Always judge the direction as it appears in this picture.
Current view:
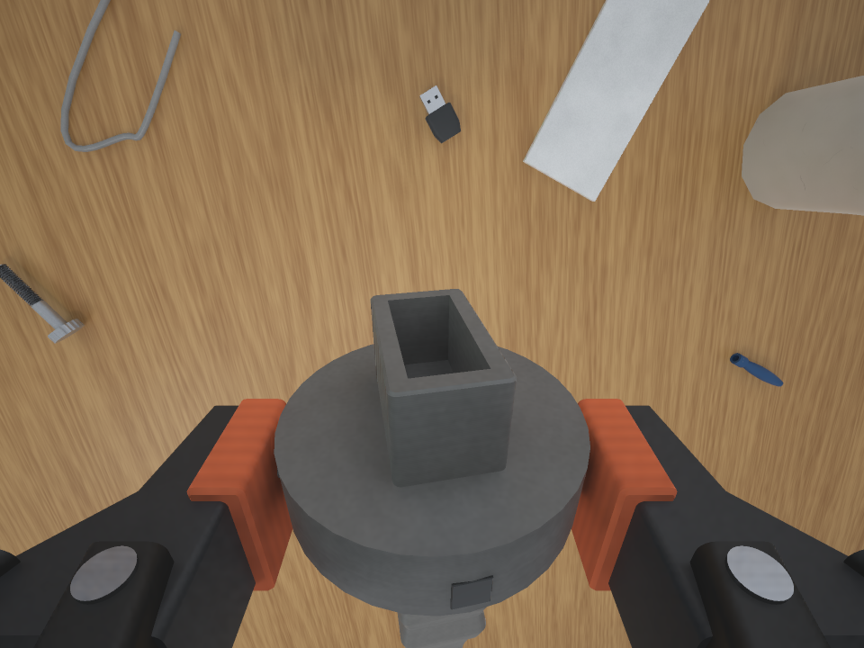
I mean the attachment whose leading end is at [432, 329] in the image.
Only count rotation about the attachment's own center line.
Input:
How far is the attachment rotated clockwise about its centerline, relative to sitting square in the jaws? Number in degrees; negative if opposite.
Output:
-11
